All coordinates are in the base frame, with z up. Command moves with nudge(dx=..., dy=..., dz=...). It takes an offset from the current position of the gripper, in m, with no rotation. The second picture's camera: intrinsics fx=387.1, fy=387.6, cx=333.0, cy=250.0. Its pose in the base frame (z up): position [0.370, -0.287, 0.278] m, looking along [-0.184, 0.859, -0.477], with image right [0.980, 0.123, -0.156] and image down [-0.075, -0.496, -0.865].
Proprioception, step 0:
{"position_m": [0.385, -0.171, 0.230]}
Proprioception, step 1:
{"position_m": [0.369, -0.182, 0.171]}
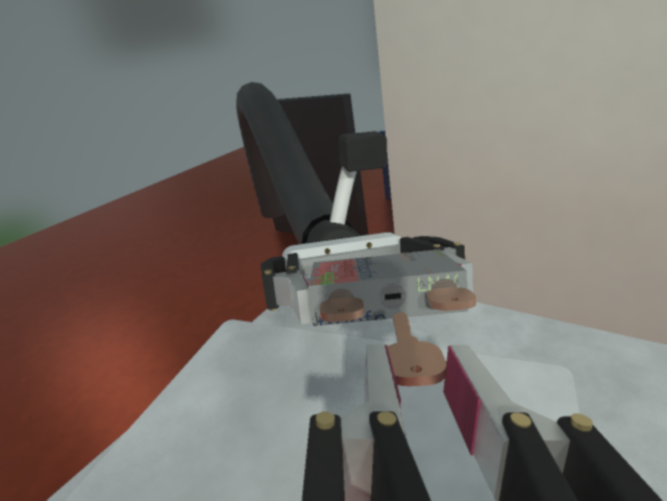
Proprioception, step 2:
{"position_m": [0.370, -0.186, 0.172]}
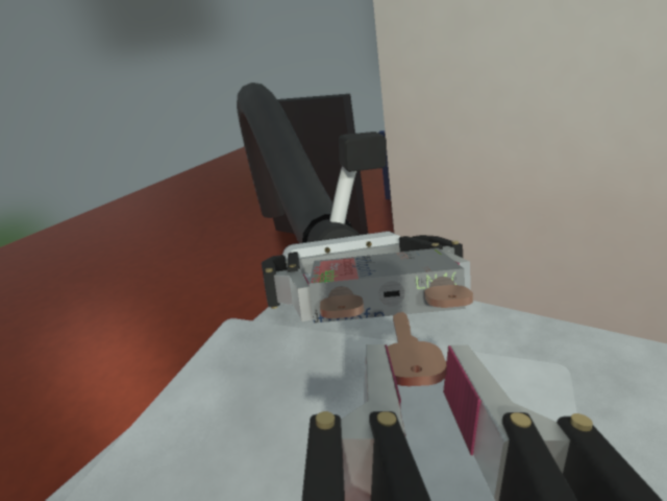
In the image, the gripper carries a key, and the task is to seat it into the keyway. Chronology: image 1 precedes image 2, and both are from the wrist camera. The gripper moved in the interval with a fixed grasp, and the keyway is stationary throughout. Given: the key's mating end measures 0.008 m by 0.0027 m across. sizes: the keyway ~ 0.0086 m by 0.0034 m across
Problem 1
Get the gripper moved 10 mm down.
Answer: nudge(dx=0.000, dy=0.000, dz=-0.010)
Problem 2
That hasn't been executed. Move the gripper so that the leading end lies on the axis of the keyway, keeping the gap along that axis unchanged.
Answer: nudge(dx=0.000, dy=0.000, dz=0.000)
